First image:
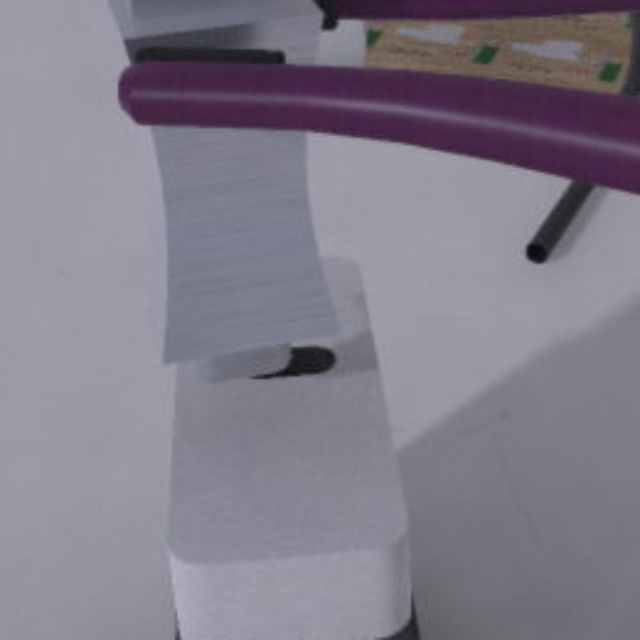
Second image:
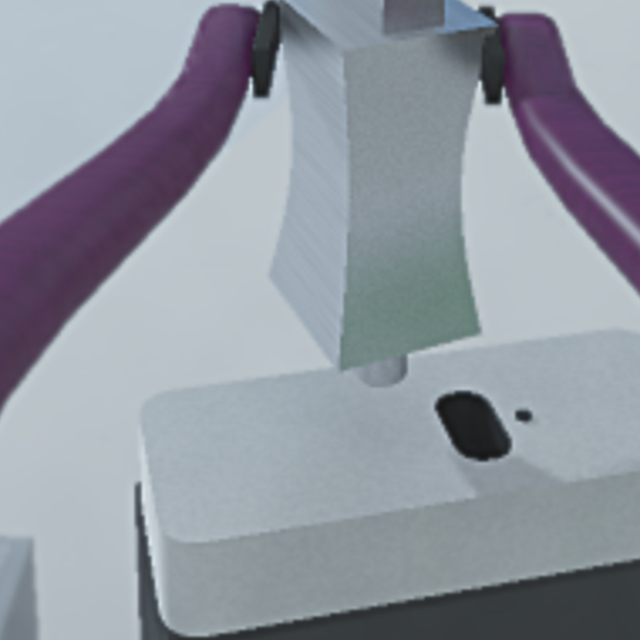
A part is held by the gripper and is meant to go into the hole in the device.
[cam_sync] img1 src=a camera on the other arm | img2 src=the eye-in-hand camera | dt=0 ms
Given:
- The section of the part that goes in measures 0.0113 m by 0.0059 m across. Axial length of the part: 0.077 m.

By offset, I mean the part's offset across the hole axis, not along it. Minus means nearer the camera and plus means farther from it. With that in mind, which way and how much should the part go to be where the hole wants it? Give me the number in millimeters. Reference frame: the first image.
+11.0 mm

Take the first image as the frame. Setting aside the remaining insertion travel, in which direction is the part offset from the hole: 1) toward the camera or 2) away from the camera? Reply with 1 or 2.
1

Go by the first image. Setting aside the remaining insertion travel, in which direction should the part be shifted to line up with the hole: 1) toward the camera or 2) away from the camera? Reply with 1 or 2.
2

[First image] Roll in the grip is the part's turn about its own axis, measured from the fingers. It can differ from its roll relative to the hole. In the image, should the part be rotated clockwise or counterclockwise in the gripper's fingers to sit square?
clockwise

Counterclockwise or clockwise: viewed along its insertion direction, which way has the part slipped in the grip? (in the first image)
It has slipped counterclockwise in the grip.

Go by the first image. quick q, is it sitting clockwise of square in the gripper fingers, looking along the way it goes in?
no

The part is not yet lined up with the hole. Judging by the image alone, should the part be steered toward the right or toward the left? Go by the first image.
Toward the right

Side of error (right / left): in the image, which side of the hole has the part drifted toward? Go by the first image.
Left

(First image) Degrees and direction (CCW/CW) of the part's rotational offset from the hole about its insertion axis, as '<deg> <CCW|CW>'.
10 CCW

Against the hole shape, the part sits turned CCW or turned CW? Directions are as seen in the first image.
CCW

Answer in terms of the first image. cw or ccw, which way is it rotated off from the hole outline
ccw
